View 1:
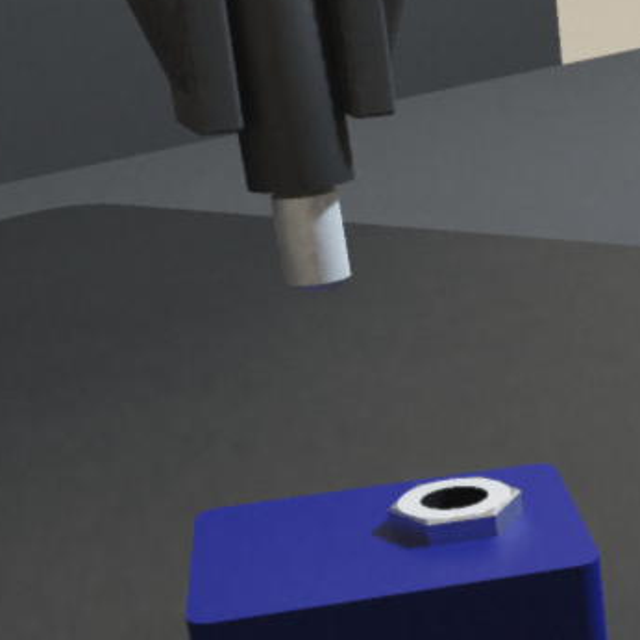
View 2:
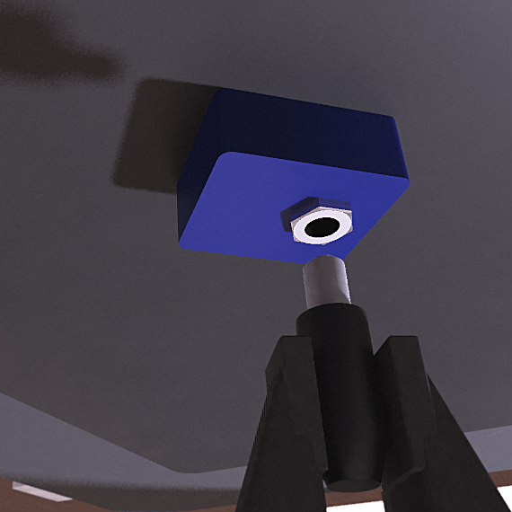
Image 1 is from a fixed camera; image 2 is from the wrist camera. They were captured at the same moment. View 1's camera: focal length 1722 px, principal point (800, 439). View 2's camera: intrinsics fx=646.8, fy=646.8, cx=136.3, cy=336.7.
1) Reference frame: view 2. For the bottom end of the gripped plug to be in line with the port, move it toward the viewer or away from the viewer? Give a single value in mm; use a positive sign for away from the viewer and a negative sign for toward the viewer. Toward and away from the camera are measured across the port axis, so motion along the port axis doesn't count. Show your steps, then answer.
View 2: leading end at (322, 262), port at (322, 227)
View 1: leading end at (319, 287), port at (454, 497)
Let g be the gap along the axis, d the offset away from view 2's camera, and s the offset to the right in view 2
s ≈ -1.0 mm
In view 2 it looks 7.3 mm out along the axis: 0.82 g + 0.57 d = 7.3
In view 1 it looks 30.1 mm out along the axis: 0.94 g - 0.28 d + 0.19 s = 30.1
Solving: g = 25.2 mm, d = -23.5 mm
=> +23.5
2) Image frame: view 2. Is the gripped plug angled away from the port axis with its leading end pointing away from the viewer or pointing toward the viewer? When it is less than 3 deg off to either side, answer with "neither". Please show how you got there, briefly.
Leading end at (322, 262)
30 mm back along its center line: (340, 394)
If it were straight, that would be at (343, 396)
The difference has a component of 2.0 px toward the viewer
At about 1.85 px/mm, that's 2.0 / 1.85 = 1.1 mm
Its rear end leans asin(1.1 / 30) = 2° that way, so its leading end points away from the viewer
=> neither
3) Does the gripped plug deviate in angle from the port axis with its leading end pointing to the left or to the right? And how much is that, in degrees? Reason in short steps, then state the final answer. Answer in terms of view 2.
Leading end at (322, 262)
30 mm back along its center line: (340, 394)
If it were straight, that would be at (343, 396)
The difference has a component of 1.9 px to the left
At about 5.52 px/mm, that's 1.9 / 5.52 = 0.3 mm
Its rear end leans asin(0.3 / 30) = 1° that way, so its leading end points to the right
=> Right, 1 deg
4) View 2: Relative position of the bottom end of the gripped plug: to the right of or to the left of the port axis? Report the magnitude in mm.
Left, 1.0 mm
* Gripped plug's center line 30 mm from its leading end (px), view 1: (281, 59)
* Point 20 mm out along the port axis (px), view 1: (437, 349)
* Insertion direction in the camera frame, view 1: [0.05, 0.95, 0.32]
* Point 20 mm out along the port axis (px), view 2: (332, 294)
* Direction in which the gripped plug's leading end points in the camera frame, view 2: [0.02, -0.88, 0.47]
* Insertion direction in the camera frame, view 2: [0.00, -0.90, 0.45]
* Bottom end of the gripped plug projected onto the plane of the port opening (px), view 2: (308, 169)
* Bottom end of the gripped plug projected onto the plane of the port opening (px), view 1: (344, 464)
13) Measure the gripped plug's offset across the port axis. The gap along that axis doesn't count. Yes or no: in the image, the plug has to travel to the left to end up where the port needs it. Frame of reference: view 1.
No
